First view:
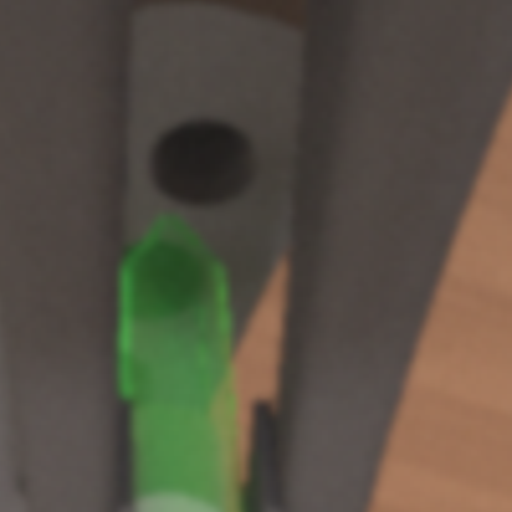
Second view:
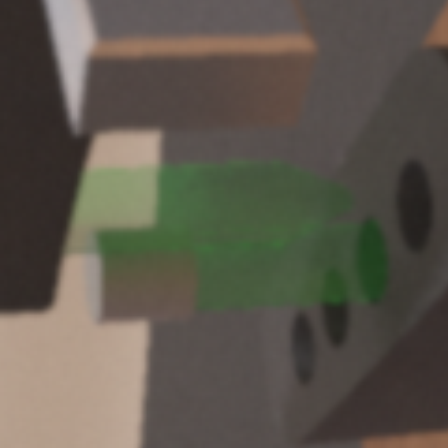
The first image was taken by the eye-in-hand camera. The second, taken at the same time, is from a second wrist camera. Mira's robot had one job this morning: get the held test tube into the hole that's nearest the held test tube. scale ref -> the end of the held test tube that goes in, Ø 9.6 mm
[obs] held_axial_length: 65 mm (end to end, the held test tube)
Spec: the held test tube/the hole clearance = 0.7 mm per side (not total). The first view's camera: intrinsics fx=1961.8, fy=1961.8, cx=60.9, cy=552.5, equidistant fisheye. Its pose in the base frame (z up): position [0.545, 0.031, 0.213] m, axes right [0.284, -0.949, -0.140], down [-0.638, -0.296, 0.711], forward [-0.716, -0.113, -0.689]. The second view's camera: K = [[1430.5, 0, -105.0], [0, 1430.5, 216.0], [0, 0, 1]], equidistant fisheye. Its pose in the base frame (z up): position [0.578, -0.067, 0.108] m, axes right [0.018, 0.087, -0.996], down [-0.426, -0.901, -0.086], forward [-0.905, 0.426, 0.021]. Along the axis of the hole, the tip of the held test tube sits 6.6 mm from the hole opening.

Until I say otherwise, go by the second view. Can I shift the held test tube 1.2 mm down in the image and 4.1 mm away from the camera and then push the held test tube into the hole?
Not yet. That move goes the wrong way. Move the held test tube 1.2 mm down in the image and 4.1 mm toward the camera. Then slide it straight in.
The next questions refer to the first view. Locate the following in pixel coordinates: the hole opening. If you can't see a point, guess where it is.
(203, 163)
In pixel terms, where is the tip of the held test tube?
(169, 223)
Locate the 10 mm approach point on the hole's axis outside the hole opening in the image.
(208, 226)
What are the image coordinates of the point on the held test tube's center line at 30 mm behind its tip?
(182, 440)
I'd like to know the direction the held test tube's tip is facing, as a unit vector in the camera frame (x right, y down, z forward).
[0.00, -0.75, 0.66]
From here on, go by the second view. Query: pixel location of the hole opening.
(414, 206)
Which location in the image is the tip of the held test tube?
(349, 199)
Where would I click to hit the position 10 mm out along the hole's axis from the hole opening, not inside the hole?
(335, 209)
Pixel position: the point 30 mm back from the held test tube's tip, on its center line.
(101, 210)
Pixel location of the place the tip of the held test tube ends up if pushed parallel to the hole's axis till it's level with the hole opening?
(400, 196)
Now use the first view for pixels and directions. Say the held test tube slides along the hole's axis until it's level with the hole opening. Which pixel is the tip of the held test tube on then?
(166, 182)
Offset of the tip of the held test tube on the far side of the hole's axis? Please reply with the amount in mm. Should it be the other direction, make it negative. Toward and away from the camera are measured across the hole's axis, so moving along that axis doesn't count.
2.0
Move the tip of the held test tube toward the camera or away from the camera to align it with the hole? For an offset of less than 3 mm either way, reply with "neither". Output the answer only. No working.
neither
